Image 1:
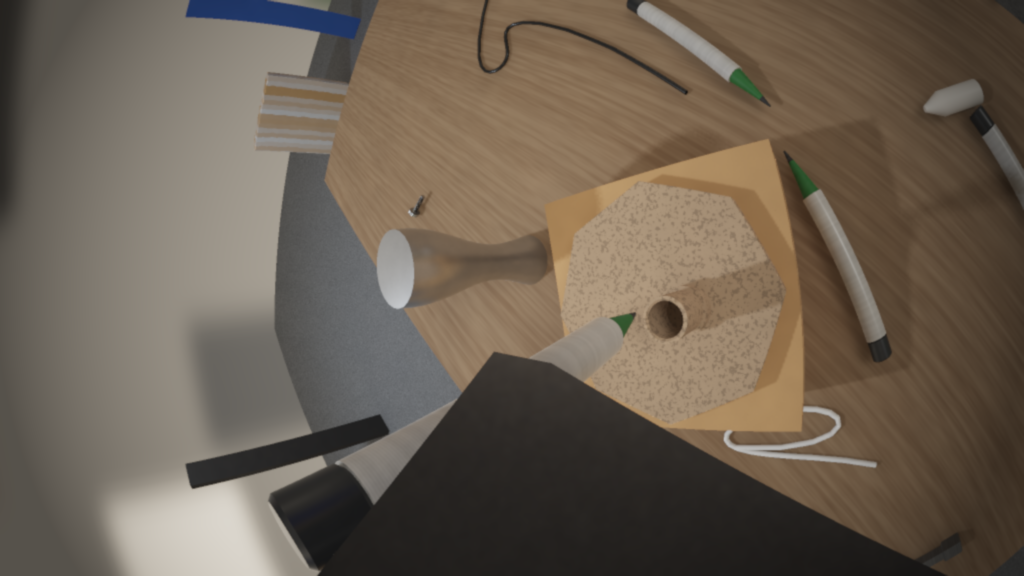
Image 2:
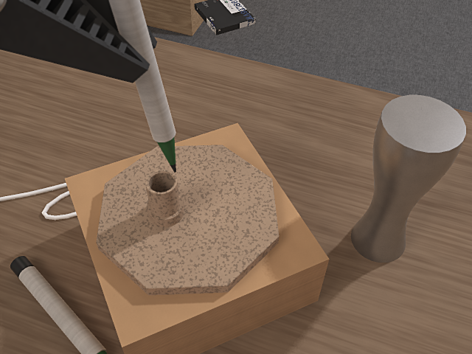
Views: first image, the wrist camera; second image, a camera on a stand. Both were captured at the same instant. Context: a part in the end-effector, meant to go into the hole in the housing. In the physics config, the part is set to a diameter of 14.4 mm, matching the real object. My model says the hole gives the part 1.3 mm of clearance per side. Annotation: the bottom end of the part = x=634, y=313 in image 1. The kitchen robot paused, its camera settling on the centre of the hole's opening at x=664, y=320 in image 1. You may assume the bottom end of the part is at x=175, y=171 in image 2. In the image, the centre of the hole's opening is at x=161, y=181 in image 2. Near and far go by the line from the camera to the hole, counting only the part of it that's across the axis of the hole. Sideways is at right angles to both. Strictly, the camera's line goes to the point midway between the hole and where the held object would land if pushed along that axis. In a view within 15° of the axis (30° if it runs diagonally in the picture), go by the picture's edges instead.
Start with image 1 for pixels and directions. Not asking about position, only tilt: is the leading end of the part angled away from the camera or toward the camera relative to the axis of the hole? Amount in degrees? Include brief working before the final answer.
If it were straight, the part would be seen about 27° from end-on
It's seen about 24° from end-on
Its back end leans 27 - 24 = 3° toward the camera, so its leading end points away from the camera
Final answer: 3° away
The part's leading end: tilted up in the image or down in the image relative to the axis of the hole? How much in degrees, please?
8° up
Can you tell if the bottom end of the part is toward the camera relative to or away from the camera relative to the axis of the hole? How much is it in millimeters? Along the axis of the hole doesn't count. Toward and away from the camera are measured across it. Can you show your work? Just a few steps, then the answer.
Image 1: leading end at x=634, y=313, hole at x=664, y=320
Image 2: leading end at x=175, y=171, hole at x=161, y=181
Let g be the gap along the axis, d the offset away from image 1's camera, and s the offset downward in image 1
s ≈ -7.4 mm
In image 1 it looks 10.5 mm out along the axis: 0.39 g + 0.92 d + 0.05 s = 10.5
In image 2 it looks 5.0 mm out along the axis: 0.65 g + 0.37 d + 0.67 s = 5.0
Solving: g = 11.3 mm, d = 7.0 mm
Final answer: 7.0 mm away
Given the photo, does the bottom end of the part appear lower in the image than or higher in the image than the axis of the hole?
higher
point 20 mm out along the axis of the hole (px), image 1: x=646, y=328
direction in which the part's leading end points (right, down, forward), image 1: [0.61, -0.20, 0.77]
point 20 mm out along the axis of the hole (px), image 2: x=158, y=161
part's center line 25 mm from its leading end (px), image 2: x=166, y=143
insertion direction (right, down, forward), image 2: [-0.01, 0.65, 0.76]
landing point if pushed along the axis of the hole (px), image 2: x=176, y=182
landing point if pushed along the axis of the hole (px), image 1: x=645, y=309
